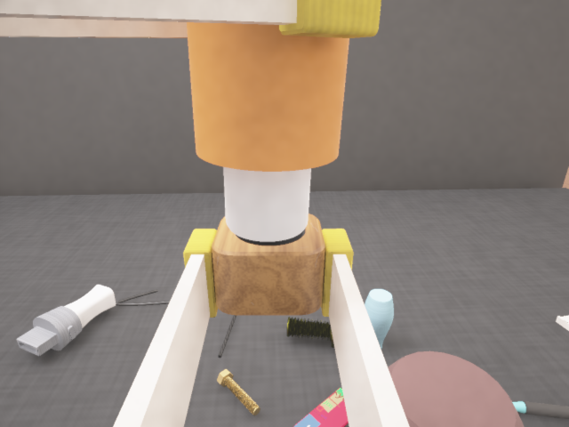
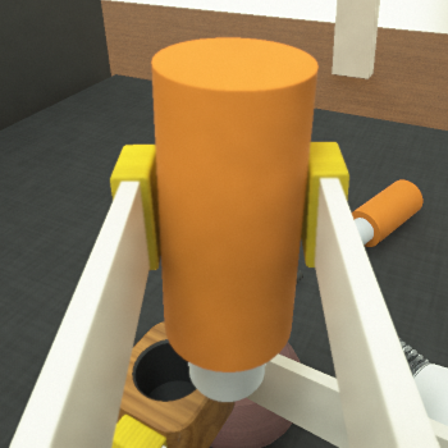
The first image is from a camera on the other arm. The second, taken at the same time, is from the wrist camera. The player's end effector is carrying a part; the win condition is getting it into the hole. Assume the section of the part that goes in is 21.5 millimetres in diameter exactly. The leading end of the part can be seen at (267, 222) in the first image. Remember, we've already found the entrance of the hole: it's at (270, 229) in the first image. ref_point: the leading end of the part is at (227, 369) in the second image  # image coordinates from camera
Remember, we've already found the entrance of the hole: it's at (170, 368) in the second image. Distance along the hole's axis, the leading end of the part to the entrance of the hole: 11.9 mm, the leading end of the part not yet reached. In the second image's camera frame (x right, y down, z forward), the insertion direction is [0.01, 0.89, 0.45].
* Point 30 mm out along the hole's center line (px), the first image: (269, 138)
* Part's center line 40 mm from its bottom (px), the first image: (268, 58)
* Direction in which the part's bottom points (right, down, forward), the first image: [-0.03, 0.91, 0.42]
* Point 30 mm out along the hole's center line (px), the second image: (162, 295)
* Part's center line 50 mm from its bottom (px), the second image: (230, 226)
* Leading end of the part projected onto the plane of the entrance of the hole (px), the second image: (228, 397)
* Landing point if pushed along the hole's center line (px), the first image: (267, 262)
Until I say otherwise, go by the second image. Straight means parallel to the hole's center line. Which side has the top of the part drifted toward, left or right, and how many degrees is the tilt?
Right, 3°
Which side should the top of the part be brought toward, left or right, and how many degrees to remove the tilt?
Left, 3°
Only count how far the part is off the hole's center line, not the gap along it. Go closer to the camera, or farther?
Farther.
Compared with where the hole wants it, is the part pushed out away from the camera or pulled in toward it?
Pulled in
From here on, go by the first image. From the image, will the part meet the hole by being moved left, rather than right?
No
